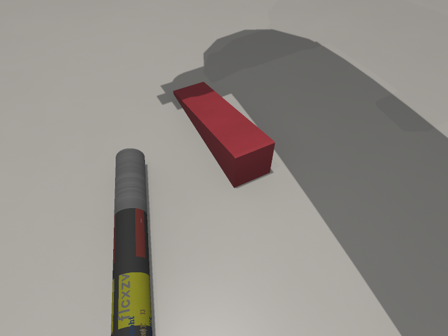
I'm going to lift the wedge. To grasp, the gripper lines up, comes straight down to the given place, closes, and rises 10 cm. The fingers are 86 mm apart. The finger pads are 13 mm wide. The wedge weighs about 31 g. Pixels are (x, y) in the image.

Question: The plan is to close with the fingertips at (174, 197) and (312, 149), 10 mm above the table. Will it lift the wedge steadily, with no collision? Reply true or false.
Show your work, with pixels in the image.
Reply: Way in: clear.
The fingers overlap it by 17 mm from their tips.
Width at the pads: 24 mm
Once gripped, the pads press on it head-on.
Weight: about 31 g
Center of mass: (225, 131), 33 mm horizontally from the middle of where it's gripped
The pads can hold that.
Answer: true
